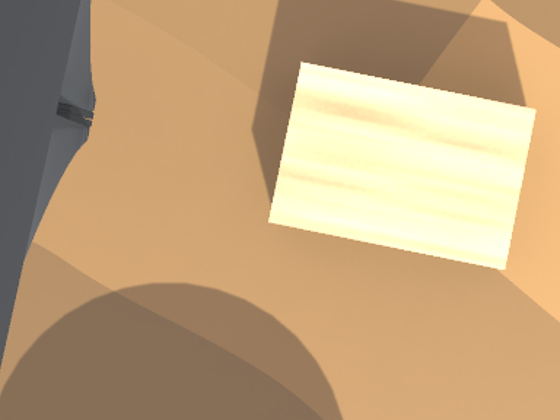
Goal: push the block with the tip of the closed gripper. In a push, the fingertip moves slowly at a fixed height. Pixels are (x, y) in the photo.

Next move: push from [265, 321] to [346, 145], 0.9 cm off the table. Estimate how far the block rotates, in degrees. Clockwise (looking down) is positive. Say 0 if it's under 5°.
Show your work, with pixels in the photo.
In the photo, it goes mostly up.
The center of mass is at [402, 167].
The push's line passes left of the center of mass.
Pushing up, left of the center of mass, turns it clockwise.
Answer: 35
